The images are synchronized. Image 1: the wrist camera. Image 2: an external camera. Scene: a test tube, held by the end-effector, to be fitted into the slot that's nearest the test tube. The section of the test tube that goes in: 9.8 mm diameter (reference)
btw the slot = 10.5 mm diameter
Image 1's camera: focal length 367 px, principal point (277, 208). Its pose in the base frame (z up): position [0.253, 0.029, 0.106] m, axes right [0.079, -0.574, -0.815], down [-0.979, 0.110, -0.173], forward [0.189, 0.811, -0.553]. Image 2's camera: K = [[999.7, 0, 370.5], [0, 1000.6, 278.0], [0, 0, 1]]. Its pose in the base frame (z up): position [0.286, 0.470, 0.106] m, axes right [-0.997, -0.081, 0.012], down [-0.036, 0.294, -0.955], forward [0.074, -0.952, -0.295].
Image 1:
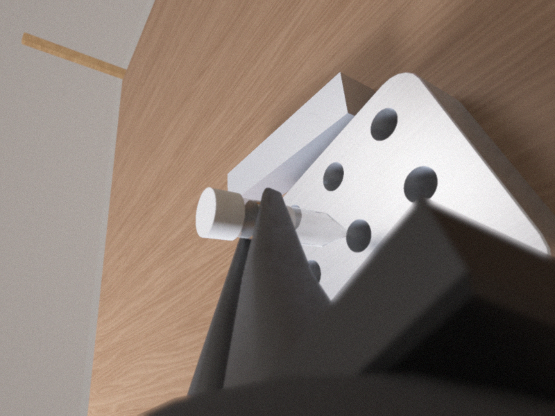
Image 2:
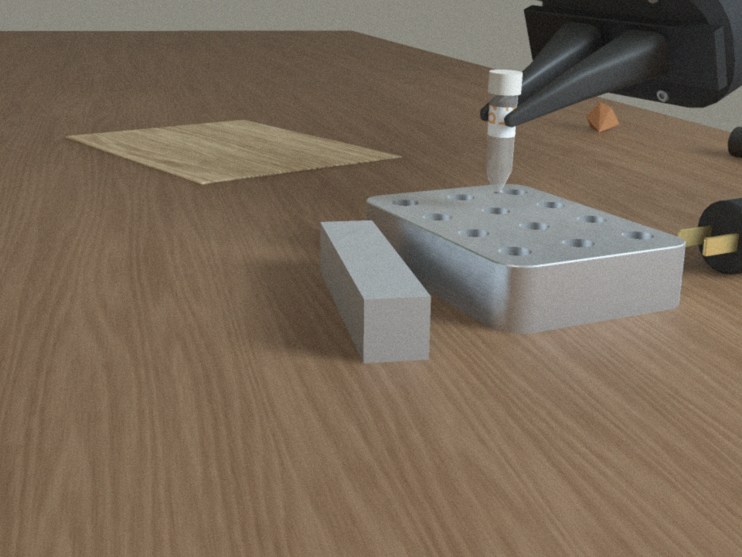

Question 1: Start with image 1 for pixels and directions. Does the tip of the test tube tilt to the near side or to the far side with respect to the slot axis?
Near side
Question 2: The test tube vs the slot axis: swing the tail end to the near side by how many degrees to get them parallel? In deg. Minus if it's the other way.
2
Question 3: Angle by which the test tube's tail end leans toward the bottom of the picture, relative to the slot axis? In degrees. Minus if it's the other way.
2
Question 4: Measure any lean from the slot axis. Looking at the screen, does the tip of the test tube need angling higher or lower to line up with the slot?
Lower
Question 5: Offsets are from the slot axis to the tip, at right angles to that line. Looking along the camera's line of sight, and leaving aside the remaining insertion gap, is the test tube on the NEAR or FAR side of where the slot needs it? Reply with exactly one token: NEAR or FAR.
NEAR
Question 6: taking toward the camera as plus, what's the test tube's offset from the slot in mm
+1 mm
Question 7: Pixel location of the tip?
(344, 232)
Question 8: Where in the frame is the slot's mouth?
(358, 235)
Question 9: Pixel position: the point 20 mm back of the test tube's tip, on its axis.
(289, 224)
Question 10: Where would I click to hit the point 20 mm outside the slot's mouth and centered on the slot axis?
(308, 226)
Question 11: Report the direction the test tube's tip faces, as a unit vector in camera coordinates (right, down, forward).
[0.84, 0.15, 0.53]
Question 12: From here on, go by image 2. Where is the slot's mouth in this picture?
(495, 210)
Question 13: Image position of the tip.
(496, 192)
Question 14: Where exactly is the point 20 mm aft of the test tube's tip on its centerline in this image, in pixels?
(500, 138)
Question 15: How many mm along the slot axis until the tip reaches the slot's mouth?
7 mm
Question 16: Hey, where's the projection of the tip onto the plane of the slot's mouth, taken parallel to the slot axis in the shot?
(495, 210)
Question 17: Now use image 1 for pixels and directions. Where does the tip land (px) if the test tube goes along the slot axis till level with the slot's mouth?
(360, 235)
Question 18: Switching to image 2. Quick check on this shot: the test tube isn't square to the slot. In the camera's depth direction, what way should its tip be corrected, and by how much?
Toward the camera, 2°
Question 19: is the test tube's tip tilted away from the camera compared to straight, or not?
yes
